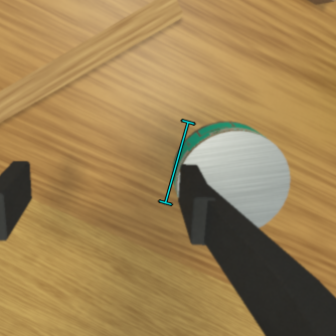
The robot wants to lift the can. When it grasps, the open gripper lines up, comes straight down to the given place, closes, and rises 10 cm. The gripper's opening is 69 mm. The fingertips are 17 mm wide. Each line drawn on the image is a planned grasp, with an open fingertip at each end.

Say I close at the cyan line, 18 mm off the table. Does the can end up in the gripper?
No
